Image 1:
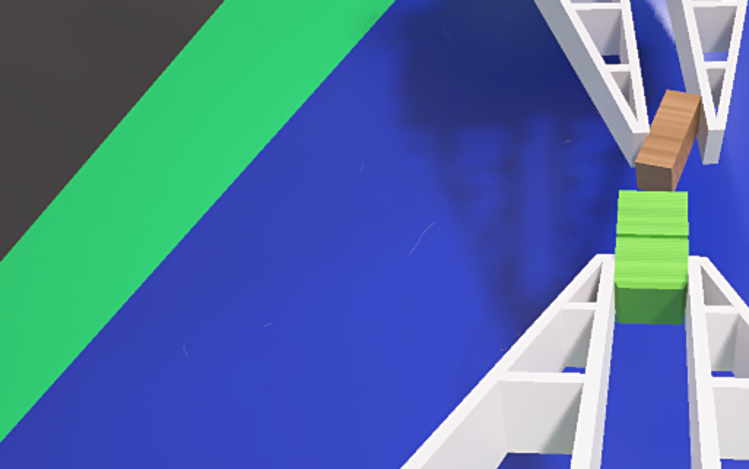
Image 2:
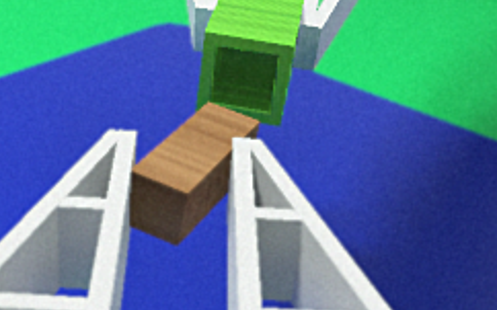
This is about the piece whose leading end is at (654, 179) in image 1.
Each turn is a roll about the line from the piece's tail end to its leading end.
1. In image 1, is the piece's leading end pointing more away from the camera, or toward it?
toward

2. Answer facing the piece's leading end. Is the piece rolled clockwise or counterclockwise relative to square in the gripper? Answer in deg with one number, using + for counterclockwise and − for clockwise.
+6.9
